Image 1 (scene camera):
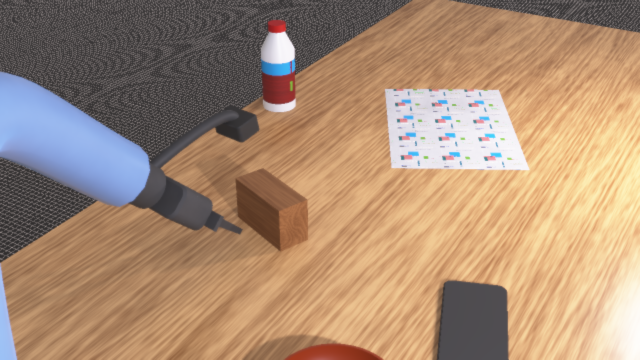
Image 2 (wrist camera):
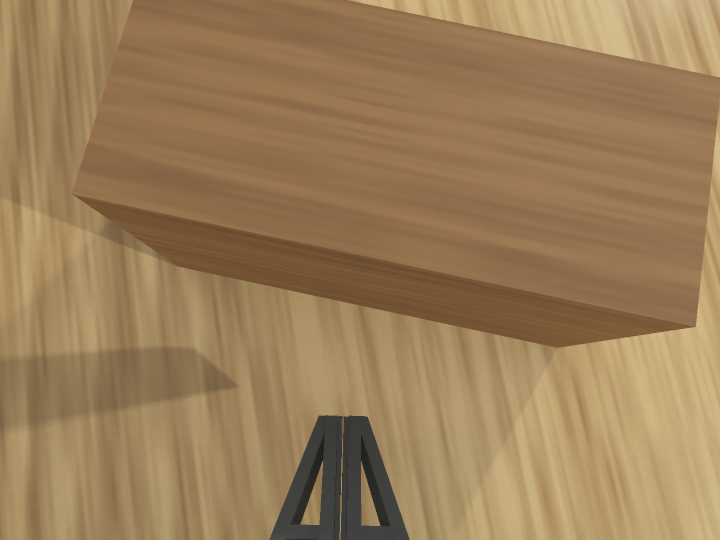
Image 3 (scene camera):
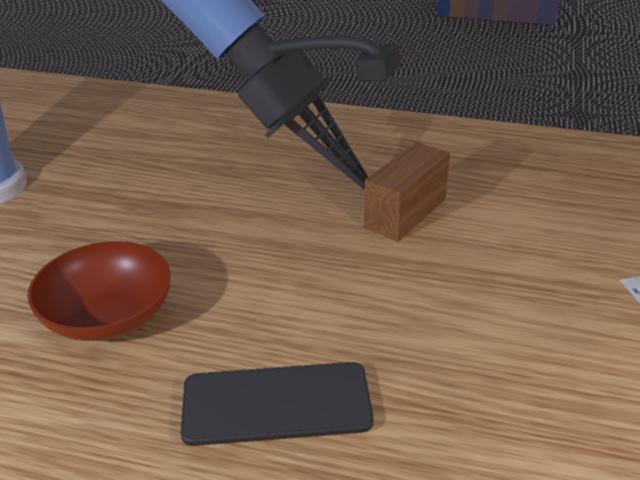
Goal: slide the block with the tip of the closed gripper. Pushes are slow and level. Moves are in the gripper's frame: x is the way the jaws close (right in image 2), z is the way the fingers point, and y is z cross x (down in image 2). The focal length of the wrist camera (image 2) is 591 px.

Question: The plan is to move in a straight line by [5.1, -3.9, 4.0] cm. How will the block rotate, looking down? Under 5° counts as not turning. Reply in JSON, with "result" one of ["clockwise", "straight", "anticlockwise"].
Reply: {"result": "anticlockwise"}

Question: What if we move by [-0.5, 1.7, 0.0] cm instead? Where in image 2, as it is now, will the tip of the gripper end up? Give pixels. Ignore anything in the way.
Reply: [322, 471]

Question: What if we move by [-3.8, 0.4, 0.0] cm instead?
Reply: [179, 435]

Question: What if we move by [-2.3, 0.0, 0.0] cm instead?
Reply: [241, 423]
